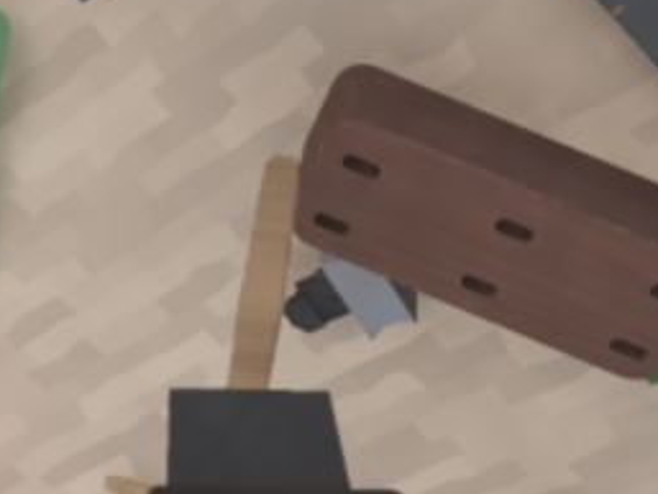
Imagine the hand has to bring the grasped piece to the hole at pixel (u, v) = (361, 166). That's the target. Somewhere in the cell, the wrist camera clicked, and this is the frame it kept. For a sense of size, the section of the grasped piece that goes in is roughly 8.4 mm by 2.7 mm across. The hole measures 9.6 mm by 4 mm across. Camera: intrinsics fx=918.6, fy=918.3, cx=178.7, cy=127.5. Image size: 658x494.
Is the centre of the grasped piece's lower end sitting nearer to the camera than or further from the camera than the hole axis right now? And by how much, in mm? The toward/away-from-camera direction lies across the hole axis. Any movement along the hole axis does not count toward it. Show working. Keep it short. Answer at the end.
Leading end at [284, 158], hole at [361, 166]
Gap along the axis ≈ 10.9 mm
Pushed straight in, it lands at [289, 139]
Its miss has a component of 14.7 px nearer to the camera
Scale that way ≈ 3.68 px/mm
Offset = 14.7 / 3.68 = 4.0 mm
Final answer: 4.0 mm nearer
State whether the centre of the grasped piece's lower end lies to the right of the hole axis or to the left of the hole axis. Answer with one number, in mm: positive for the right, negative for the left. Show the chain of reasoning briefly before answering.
Leading end at [284, 158], hole at [361, 166]
Gap along the axis ≈ 10.9 mm
Pushed straight in, it lands at [289, 139]
Its miss has a component of 75.4 px to the left
Scale that way ≈ 4.14 px/mm
Offset = 75.4 / 4.14 = 18.2 mm
Final answer: -18.2
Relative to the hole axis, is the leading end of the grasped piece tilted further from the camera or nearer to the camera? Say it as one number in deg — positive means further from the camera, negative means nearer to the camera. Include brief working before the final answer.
Leading end at [284, 158]
50 mm back along its center line: [263, 289]
If it were straight, that would be at [253, 275]
The difference has a component of 12.2 px further from the camera
At about 4.47 px/mm, that's 12.2 / 4.47 = 2.7 mm
Its tail end leans asin(2.7 / 50) = 3° that way, so its leading end points nearer to the camera
Final answer: -3
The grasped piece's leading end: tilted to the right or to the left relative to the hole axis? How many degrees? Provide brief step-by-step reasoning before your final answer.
Leading end at [284, 158]
50 mm back along its center line: [263, 289]
If it were straight, that would be at [253, 275]
The difference has a component of 11.7 px to the right
At about 5.39 px/mm, that's 11.7 / 5.39 = 2.2 mm
Its tail end leans asin(2.2 / 50) = 3° that way, so its leading end points to the left
Final answer: 3° left
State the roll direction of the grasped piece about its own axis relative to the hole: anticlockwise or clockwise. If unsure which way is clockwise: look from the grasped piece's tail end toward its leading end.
Anticlockwise
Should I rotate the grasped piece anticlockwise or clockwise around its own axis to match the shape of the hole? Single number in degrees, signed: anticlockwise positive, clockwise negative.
-18
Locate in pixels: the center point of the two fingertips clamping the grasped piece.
[245, 440]
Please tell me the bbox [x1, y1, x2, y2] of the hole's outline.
[342, 154, 380, 178]
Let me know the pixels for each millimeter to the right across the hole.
4.2
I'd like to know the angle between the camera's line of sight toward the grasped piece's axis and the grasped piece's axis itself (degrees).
30
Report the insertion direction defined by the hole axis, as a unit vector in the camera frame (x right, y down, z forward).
[0.22, -0.41, 0.89]
